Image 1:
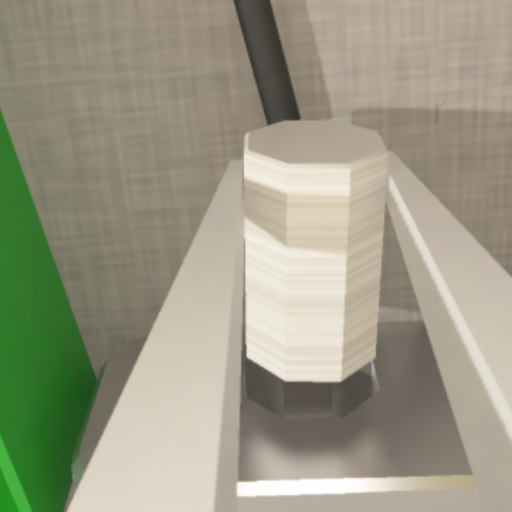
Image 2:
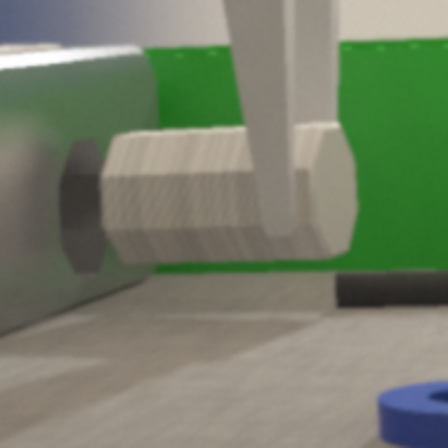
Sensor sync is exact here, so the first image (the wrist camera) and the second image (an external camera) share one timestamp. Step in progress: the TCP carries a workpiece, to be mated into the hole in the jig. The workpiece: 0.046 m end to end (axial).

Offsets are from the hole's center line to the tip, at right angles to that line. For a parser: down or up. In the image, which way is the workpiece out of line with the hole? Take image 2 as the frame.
up
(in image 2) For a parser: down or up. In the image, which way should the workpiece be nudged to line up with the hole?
down
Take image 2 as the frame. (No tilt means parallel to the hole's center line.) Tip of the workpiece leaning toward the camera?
No
